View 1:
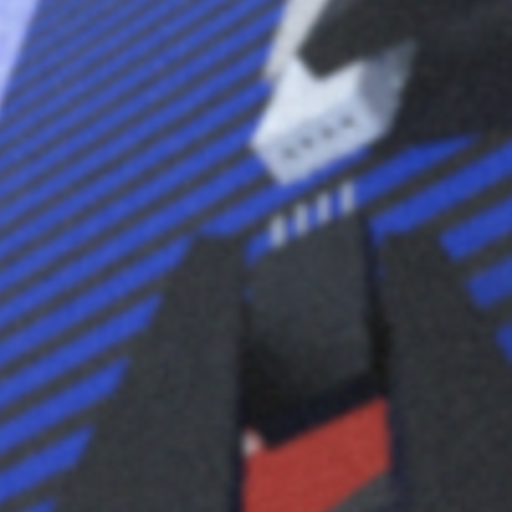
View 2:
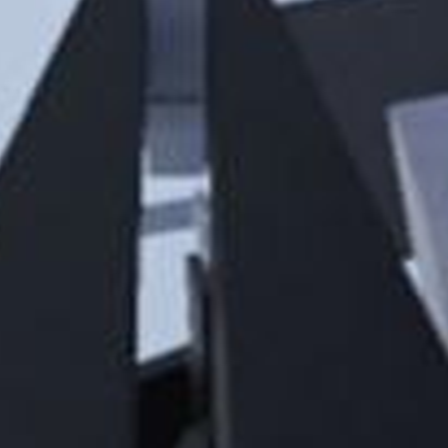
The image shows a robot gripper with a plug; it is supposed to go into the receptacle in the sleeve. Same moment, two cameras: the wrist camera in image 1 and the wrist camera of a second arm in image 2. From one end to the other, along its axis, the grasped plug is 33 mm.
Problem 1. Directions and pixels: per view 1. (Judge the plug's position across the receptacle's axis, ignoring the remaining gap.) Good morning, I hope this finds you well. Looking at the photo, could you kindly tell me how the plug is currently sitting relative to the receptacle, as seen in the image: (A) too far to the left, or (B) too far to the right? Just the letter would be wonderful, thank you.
B
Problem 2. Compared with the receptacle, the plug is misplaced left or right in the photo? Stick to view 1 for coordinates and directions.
Right
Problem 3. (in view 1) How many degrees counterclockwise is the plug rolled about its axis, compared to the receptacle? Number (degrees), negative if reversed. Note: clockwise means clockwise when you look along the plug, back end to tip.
-8
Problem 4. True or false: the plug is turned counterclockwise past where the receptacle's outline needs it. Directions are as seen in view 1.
False
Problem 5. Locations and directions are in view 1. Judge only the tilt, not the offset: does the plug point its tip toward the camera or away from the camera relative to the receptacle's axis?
away
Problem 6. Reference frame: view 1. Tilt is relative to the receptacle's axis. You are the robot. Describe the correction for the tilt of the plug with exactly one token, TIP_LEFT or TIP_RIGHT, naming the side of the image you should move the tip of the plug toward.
TIP_RIGHT
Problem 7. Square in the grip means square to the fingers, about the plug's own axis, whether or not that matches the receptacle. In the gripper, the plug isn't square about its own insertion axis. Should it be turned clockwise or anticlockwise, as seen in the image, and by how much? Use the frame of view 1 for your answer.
clockwise, 28°
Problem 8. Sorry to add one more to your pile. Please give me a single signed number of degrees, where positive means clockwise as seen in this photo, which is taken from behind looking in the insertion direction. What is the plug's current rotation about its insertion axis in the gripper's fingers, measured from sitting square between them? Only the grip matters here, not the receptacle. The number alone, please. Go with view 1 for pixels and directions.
-28
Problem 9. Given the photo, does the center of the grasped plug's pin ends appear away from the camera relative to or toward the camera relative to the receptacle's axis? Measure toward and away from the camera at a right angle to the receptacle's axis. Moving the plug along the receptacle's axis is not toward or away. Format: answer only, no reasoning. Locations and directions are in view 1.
away
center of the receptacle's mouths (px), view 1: (318, 140)
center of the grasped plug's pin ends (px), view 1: (314, 204)
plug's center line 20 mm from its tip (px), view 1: (316, 319)
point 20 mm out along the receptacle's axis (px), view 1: (270, 257)
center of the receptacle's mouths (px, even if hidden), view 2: (175, 143)
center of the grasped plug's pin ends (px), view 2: (203, 200)
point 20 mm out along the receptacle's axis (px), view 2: (175, 312)
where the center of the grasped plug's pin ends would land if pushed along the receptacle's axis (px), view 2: (203, 139)
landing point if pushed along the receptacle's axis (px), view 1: (329, 164)
